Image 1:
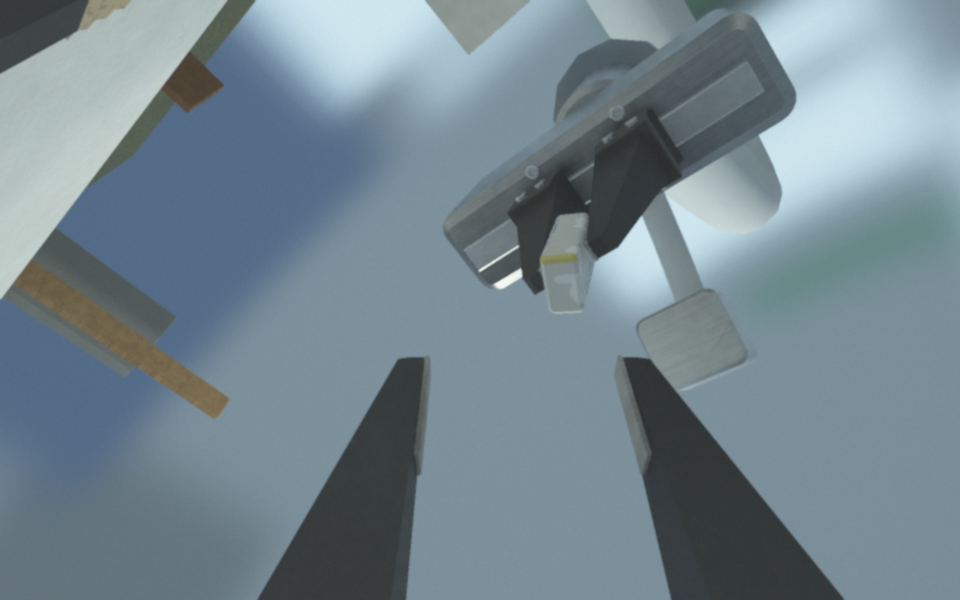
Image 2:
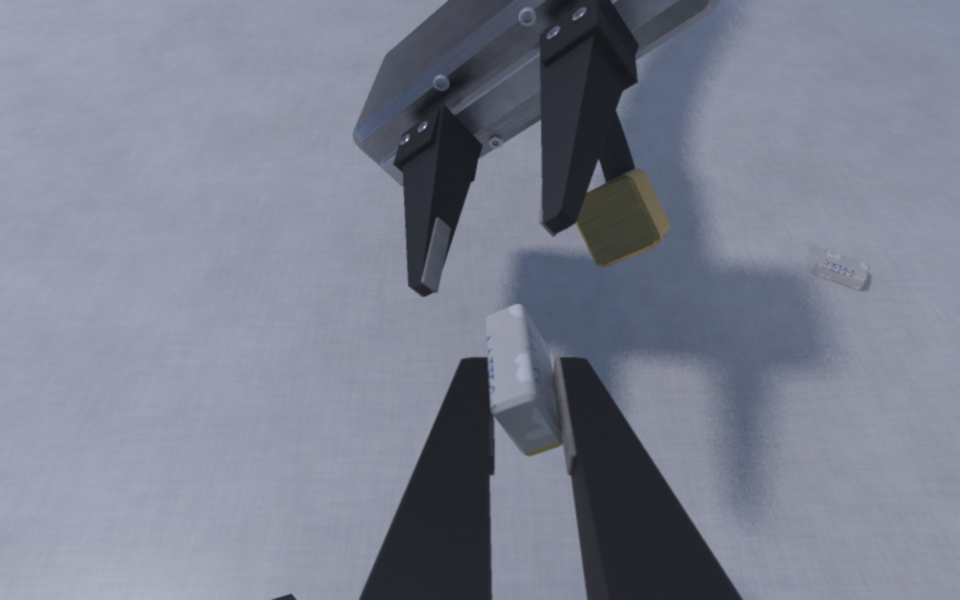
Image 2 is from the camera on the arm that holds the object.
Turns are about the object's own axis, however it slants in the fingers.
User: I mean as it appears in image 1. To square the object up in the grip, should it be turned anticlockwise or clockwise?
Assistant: Anticlockwise
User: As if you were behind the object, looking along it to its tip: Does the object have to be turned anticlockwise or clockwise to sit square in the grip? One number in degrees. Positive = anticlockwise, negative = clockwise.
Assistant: -27.0
